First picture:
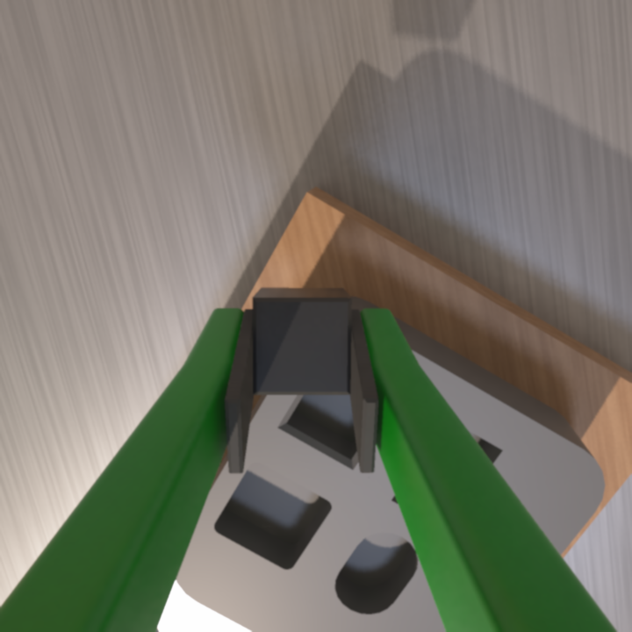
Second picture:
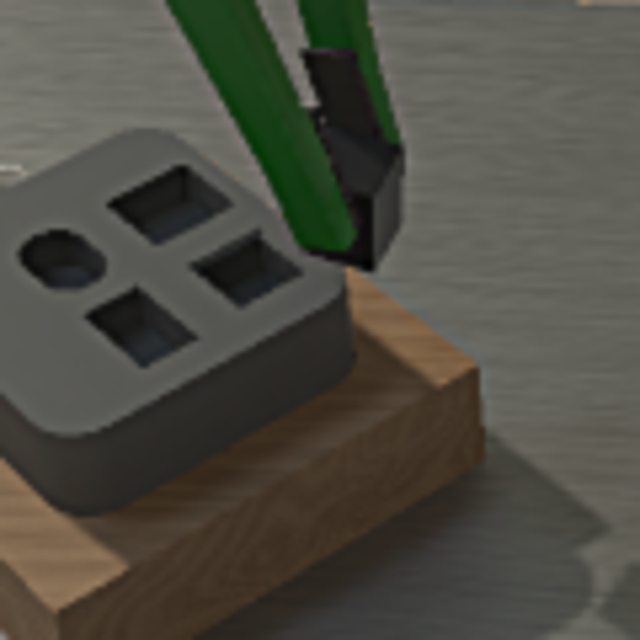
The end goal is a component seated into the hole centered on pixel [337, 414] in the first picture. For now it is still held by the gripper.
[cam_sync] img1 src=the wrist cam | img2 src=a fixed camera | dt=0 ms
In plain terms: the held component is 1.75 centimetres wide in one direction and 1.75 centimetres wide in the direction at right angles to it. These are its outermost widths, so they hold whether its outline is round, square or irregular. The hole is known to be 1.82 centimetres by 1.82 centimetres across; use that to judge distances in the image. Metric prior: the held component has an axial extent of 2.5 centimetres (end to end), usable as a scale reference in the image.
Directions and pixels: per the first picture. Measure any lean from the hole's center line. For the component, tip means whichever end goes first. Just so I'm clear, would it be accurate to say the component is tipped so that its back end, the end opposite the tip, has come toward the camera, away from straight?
Yes

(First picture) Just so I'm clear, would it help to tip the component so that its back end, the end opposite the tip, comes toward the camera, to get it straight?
No

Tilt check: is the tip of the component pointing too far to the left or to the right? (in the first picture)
left

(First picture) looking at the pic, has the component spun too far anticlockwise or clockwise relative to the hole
anticlockwise

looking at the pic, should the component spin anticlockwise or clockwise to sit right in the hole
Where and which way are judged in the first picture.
clockwise

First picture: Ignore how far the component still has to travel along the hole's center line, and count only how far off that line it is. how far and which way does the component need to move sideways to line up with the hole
12 mm right

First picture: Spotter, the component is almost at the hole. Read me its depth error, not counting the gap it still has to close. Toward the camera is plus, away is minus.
+21 mm
